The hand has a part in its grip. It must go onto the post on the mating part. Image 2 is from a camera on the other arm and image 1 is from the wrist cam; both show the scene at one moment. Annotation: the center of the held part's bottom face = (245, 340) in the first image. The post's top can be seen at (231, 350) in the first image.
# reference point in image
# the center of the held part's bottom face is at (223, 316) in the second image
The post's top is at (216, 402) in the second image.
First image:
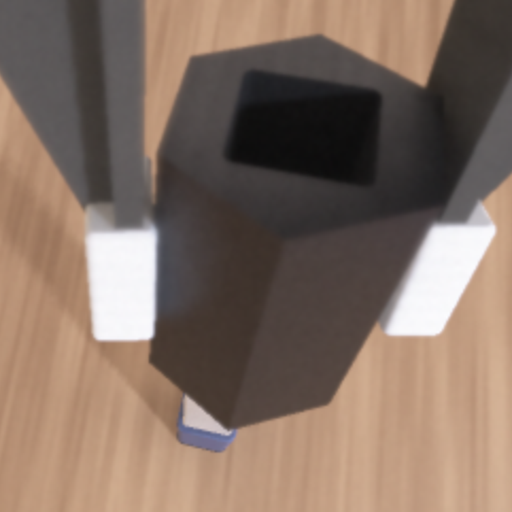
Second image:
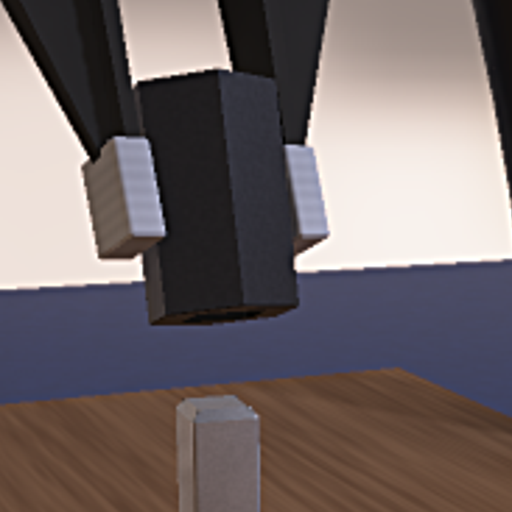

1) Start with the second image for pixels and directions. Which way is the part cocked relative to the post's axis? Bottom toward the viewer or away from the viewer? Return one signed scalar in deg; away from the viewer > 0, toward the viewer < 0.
-16
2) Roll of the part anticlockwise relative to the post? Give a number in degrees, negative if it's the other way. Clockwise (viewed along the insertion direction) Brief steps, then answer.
Across its bottom, its midline runs from (157, 321) to (288, 312)
Matched to the post, that would run from (157, 321) to (287, 312)
So it's rolled about 1° clockwise
So: -1
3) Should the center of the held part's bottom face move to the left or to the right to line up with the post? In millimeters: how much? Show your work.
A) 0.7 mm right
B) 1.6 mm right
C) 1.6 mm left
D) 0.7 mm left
Bottom at (223, 316), post at (216, 402)
Gap along the axis ≈ 15.9 mm
Pushed straight on, it lands at (225, 404)
Its miss has a component of 8.9 px to the right
Scale that way ≈ 5.49 px/mm
Offset = 8.9 / 5.49 = 1.6 mm
So: C
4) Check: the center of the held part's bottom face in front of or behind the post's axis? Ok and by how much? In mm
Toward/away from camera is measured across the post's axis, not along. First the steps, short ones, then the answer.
The second image: bottom at (223, 316), post at (216, 402)
The first image: bottom at (245, 340), post at (231, 350)
Let g be the gap along the axis, d the offset away from the second image's camera, and s the offset to the right in the second image
s ≈ 1.6 mm
In the second image it looks 15.1 mm out along the axis: 0.97 g + 0.24 d = 15.1
In the first image it looks 2.0 mm out along the axis: 0.23 g + 0.96 d - 0.14 s = 2.0
Solving: g = 15.9 mm, d = -1.5 mm
So: in front, 1.5 mm
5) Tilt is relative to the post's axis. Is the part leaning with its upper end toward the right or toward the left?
Its upper end is leaning toward the left.
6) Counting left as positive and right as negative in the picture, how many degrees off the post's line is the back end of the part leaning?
5°
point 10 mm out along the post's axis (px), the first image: (236, 335)
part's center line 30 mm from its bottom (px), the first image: (286, 191)
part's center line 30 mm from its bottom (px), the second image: (204, 143)
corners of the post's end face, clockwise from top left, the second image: (181, 398), (235, 393), (252, 406), (196, 411)
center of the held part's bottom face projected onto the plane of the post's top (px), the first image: (235, 362)
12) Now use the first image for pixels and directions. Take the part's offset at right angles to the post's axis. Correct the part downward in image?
No
